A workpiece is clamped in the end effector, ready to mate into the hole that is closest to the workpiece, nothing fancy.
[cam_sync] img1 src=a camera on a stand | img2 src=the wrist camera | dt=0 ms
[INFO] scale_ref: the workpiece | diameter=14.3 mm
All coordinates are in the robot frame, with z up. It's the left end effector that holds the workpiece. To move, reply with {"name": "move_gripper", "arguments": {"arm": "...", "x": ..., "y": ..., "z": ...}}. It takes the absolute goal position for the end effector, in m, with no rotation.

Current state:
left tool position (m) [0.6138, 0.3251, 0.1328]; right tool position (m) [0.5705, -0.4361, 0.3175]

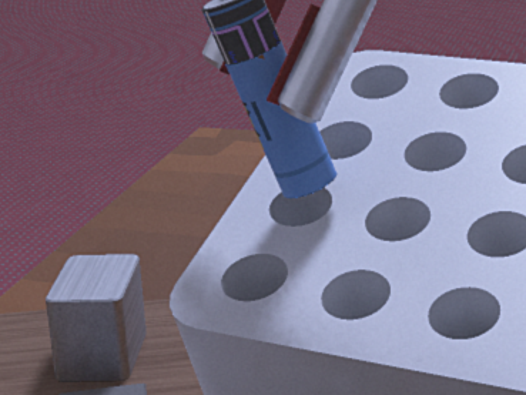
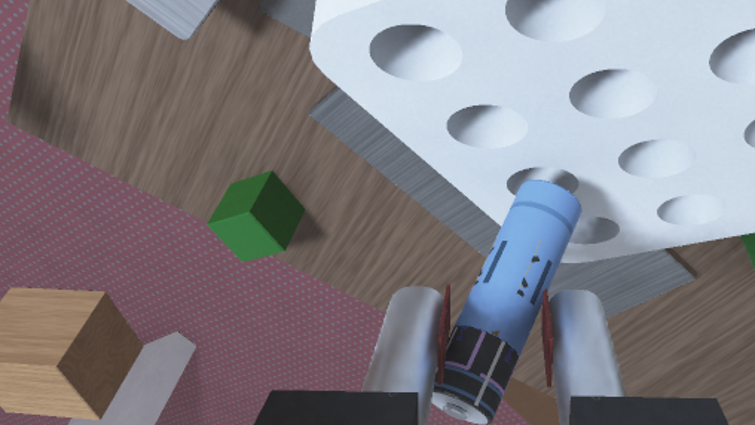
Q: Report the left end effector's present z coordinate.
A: 0.1328 m
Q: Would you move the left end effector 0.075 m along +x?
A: {"name": "move_gripper", "arguments": {"arm": "left", "x": 0.6888, "y": 0.3251, "z": 0.1328}}
